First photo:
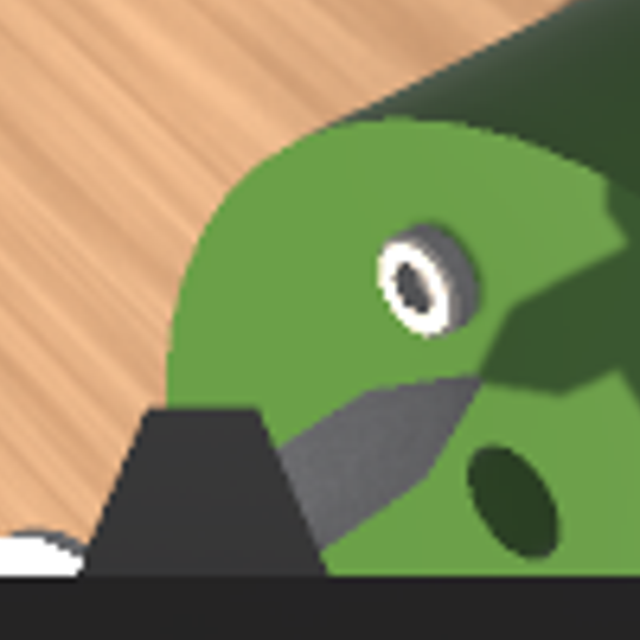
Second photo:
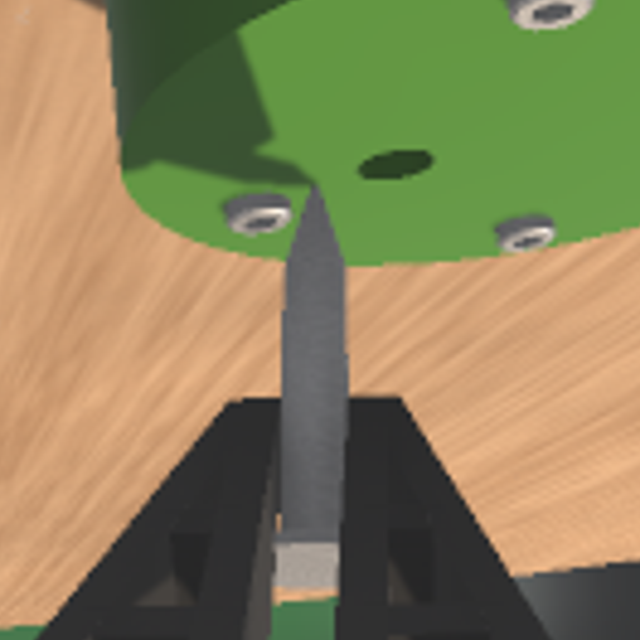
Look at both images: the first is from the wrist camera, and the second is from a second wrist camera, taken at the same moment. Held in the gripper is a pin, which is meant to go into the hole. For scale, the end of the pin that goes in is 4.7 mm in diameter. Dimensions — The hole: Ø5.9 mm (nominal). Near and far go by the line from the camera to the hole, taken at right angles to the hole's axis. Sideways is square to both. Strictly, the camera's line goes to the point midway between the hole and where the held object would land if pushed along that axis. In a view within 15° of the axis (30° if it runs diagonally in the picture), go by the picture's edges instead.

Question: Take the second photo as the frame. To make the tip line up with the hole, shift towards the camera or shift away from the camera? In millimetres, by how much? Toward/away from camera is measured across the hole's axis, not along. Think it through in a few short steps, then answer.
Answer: The second photo: tip at (315, 188), hole at (395, 165)
The first photo: tip at (476, 380), hole at (513, 502)
Let g be the gap along the axis, d the offset away from the second photo's camera, and s the offset to the right in the second photo
s ≈ -6.1 mm
In the second photo it looks 0.7 mm out along the axis: 0.93 g + 0.35 d + 0.01 s = 0.7
In the first photo it looks -5.5 mm across the axis (down is positive): -0.69 d + 0.73 s = -5.5
Solving: g = 0.2 mm, d = 1.5 mm
Answer: Towards, 1.5 mm

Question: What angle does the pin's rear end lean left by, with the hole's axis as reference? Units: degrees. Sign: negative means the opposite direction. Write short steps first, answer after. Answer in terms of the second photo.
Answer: Tip at (315, 188)
20 mm back along its center line: (314, 436)
If it were straight, that would be at (353, 449)
The difference has a component of 34.5 px left
At about 14.29 px/mm, that's 34.5 / 14.29 = 2.4 mm
Its rear end leans asin(2.4 / 20) = 7° that way, so its tip points right
Answer: 7

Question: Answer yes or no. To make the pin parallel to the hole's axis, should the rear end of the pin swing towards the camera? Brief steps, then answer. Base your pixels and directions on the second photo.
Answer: If it were straight, the pin would be seen about 70° from end-on
It's seen about 58° from end-on
Its rear end leans 70 - 58 = 12° towards the camera, so its tip points away from the camera
Answer: No

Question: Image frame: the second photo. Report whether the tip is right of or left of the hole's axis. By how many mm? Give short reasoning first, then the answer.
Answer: Tip at (315, 188), hole at (395, 165)
Gap along the axis ≈ 0.2 mm
Pushed straight in, it lands at (314, 185)
Its miss has a component of 82.7 px left
Scale that way ≈ 13.46 px/mm
Offset = 82.7 / 13.46 = 6.1 mm
Answer: Left, 6.1 mm
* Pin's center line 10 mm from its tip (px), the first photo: (350, 464)
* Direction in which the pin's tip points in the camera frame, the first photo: [0.62, -0.28, 0.73]
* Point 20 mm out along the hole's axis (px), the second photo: (438, 428)
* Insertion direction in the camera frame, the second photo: [-0.15, -0.94, 0.32]
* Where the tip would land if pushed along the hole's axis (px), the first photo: (479, 378)
